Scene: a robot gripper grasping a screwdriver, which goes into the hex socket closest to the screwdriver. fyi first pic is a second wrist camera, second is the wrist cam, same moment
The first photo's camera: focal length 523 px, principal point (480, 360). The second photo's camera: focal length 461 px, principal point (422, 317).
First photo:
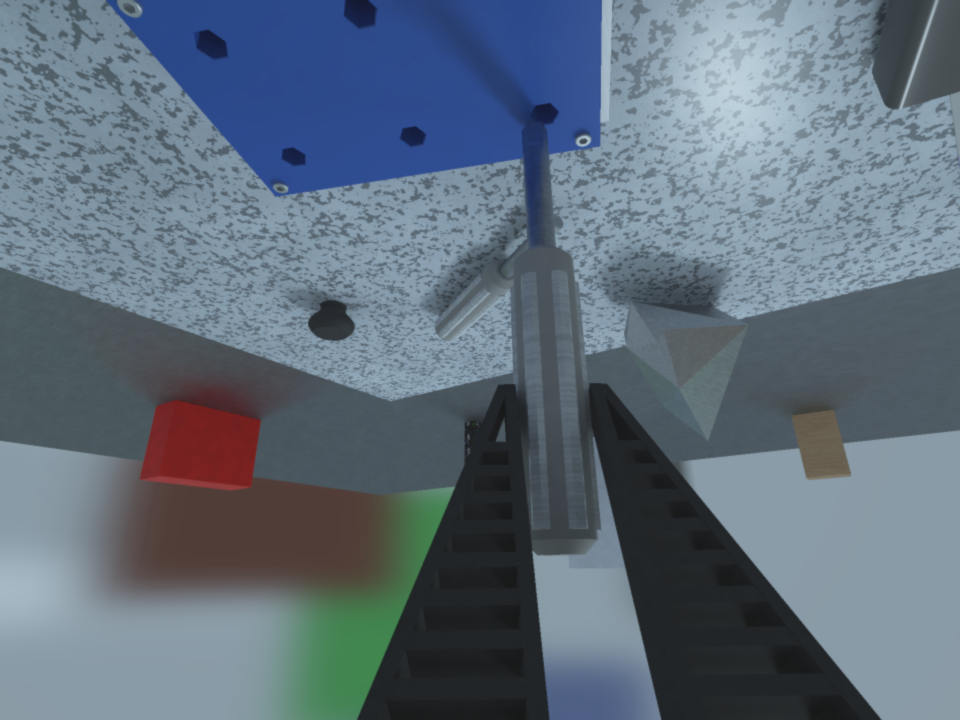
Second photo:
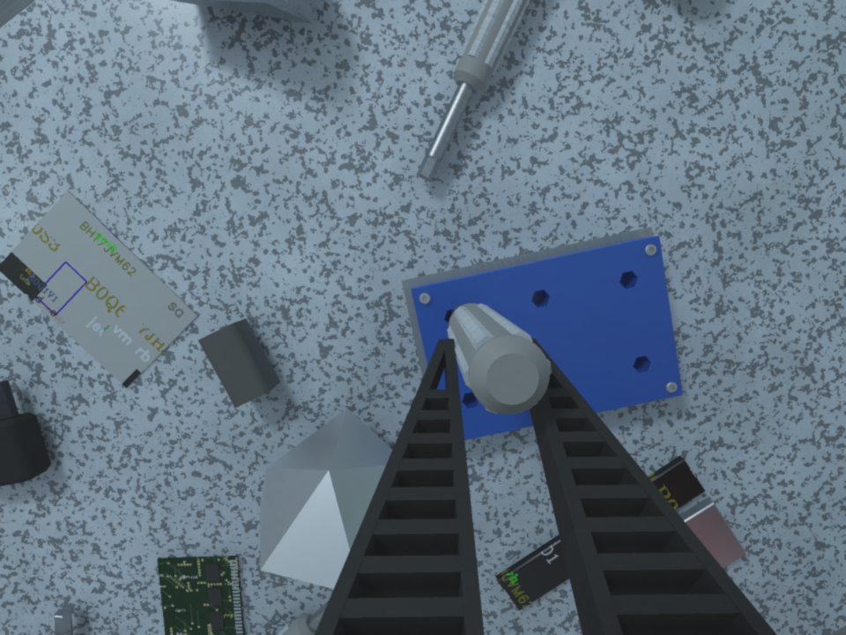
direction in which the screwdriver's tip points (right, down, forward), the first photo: [-0.01, -0.93, 0.37]
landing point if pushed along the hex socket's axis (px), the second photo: (459, 310)
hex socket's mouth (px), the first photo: (544, 114)
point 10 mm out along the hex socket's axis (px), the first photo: (546, 140)
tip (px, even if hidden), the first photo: (534, 129)
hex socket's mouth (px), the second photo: (453, 317)
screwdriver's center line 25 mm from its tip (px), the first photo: (538, 195)
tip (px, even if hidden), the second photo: (460, 311)
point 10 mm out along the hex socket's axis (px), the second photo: (455, 320)
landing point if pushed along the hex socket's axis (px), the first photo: (533, 123)
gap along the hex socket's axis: 3 mm
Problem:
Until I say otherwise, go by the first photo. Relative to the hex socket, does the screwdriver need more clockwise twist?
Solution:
No.
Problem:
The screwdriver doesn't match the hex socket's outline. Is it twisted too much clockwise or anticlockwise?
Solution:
clockwise
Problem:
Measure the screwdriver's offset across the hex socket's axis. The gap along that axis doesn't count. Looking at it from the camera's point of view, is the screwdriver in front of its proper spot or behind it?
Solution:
behind
